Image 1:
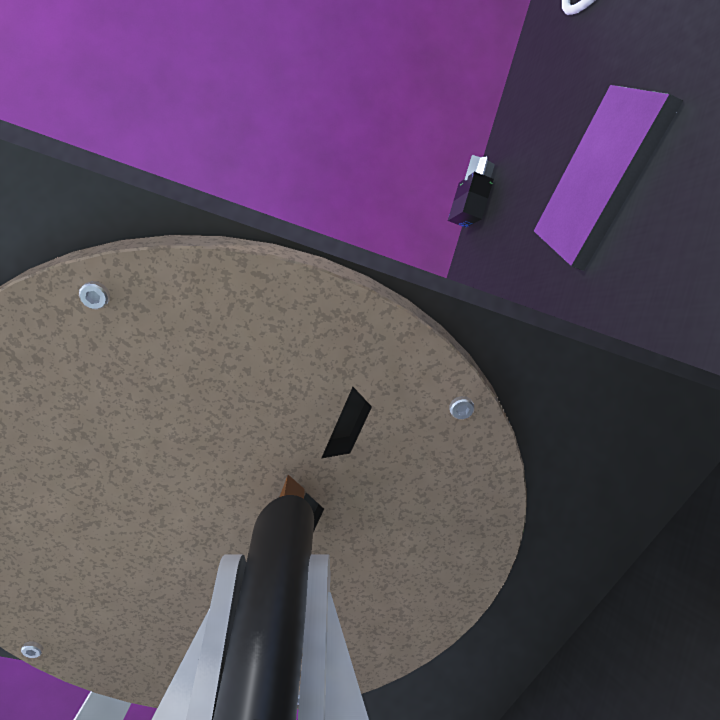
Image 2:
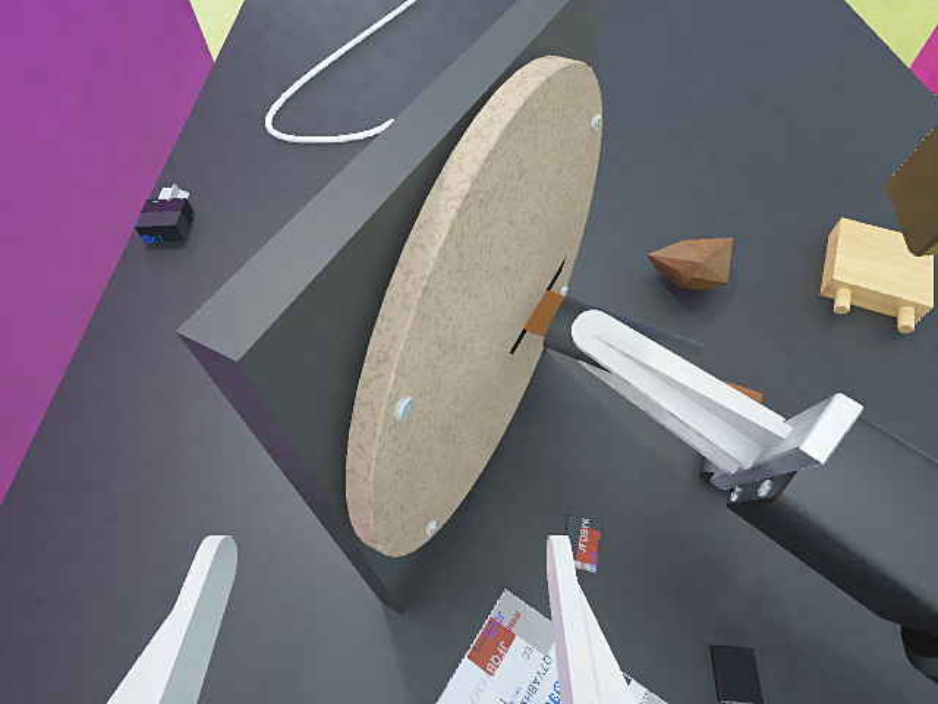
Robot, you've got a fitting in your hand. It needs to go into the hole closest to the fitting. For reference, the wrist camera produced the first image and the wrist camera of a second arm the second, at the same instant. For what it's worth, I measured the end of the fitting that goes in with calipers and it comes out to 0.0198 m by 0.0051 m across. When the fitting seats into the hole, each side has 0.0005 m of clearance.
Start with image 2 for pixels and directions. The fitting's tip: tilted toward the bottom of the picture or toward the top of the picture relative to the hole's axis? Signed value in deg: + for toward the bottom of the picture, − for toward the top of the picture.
0
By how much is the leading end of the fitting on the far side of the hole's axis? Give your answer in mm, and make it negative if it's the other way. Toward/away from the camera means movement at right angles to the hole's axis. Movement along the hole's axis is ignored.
-1.1
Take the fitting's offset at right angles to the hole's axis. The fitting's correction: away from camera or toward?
Away from the camera.
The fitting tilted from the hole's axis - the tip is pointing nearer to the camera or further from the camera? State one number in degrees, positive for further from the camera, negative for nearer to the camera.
+2
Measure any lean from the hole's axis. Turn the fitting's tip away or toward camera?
toward
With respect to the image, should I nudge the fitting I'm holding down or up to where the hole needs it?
down
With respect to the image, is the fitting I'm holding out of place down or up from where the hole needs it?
up
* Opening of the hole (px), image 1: (304, 525)
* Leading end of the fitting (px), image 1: (286, 504)
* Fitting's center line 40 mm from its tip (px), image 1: (263, 659)
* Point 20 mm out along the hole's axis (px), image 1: (300, 591)
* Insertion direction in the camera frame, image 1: [-0.04, -0.49, 0.87]
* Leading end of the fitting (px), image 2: (534, 313)
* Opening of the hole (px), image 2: (521, 336)
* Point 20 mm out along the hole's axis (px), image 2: (572, 356)
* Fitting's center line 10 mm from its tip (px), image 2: (560, 322)
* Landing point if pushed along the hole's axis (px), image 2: (530, 311)
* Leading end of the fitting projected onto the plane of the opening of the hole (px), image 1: (287, 499)
